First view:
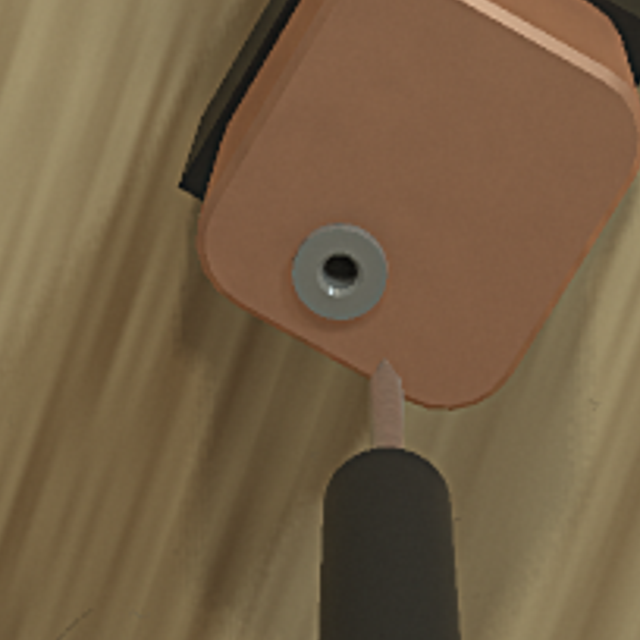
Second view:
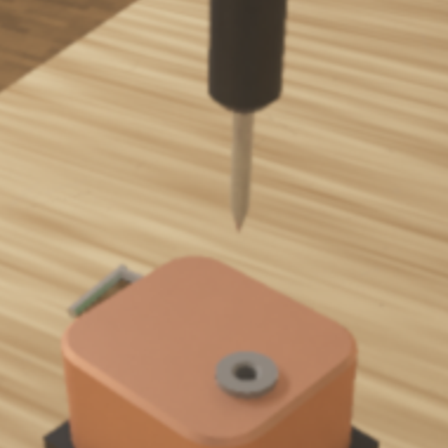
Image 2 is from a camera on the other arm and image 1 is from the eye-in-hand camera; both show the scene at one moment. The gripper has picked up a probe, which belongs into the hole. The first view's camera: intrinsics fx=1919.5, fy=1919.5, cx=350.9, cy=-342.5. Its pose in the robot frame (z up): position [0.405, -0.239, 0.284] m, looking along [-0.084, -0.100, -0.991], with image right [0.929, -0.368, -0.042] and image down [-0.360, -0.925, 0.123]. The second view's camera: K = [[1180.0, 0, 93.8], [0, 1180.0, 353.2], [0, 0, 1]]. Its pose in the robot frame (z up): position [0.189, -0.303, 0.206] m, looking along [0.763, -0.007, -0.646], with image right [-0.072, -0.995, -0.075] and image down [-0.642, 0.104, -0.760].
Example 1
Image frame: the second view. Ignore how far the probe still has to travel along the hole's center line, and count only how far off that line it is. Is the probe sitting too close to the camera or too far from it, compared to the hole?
Too far
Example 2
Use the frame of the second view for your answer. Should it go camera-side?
Yes.
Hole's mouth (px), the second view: (246, 371)
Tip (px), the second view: (238, 231)
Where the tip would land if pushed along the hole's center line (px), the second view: (238, 347)
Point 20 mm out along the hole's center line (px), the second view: (247, 287)
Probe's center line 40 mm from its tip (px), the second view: (247, 18)
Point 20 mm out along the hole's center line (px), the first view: (331, 352)
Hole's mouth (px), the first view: (339, 274)
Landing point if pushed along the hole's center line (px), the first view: (390, 252)
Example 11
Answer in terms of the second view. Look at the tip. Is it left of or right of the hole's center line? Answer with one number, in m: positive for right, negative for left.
-0.0016
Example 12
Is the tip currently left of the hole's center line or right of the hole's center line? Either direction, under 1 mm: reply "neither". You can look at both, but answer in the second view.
Left
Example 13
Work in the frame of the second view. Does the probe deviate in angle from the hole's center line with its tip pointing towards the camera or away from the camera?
Towards
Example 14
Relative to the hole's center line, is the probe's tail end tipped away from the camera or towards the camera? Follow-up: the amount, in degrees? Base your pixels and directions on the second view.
Away, 2°
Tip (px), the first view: (384, 360)
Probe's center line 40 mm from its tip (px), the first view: (388, 588)
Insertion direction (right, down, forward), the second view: [0.07, 0.76, 0.65]
